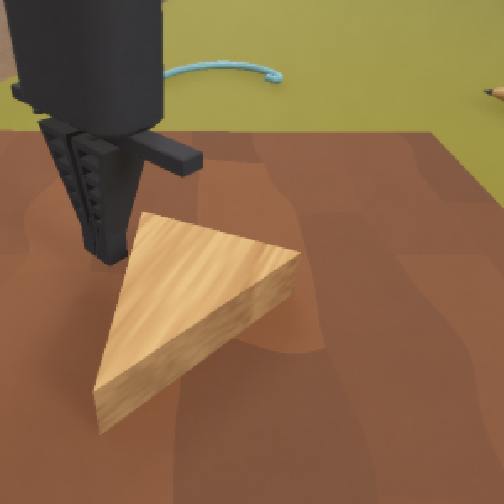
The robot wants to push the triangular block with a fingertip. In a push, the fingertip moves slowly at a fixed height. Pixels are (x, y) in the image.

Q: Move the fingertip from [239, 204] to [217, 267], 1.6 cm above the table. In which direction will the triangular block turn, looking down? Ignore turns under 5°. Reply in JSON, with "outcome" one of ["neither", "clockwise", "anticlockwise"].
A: {"outcome": "clockwise"}
